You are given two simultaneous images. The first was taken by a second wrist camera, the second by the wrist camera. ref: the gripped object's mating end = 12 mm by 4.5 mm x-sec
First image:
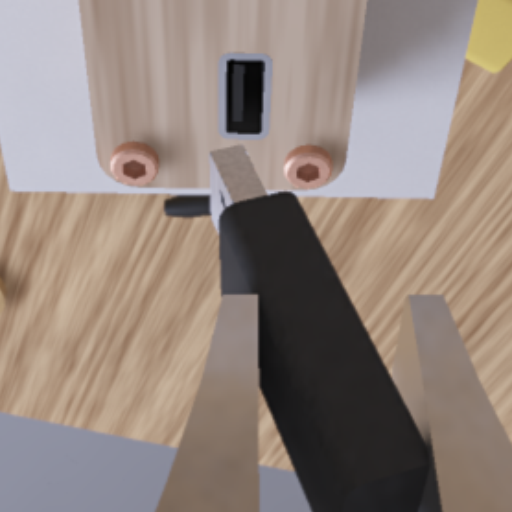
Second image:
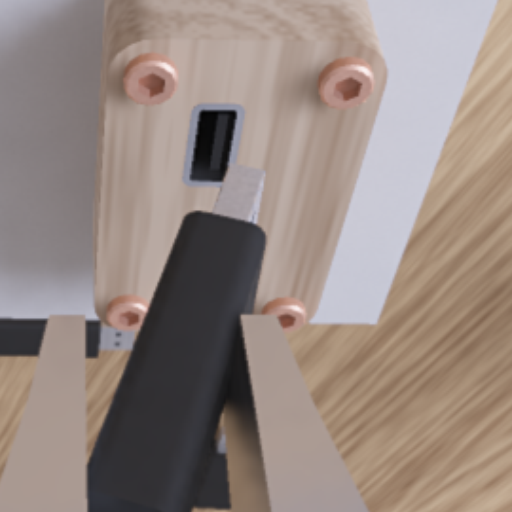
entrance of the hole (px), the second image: (212, 146)
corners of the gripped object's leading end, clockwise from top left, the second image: (230, 161), (266, 169), (253, 239), (219, 231)
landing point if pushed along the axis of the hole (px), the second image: (232, 131)
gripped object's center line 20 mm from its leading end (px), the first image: (278, 293)
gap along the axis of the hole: 13.6 mm
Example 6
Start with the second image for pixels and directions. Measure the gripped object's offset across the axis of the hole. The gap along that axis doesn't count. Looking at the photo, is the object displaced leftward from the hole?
No
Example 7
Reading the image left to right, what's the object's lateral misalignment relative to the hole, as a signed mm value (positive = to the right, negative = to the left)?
+2.8 mm
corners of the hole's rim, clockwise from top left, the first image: (226, 58), (265, 59), (261, 134), (225, 133)
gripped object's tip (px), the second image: (242, 201)
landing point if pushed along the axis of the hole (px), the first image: (227, 113)
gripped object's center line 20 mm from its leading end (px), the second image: (202, 315)
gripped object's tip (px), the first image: (226, 181)
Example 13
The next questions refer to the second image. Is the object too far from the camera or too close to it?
Too close to the camera, by 2.1 mm.
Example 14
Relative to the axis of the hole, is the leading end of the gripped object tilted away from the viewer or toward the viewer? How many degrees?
4.2 degrees away
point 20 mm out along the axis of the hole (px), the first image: (244, 201)
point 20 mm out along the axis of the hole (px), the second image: (225, 253)
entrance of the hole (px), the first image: (244, 97)
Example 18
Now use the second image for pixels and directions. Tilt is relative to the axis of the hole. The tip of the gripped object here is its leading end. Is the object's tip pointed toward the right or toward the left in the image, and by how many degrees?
Toward the right, 18.2°
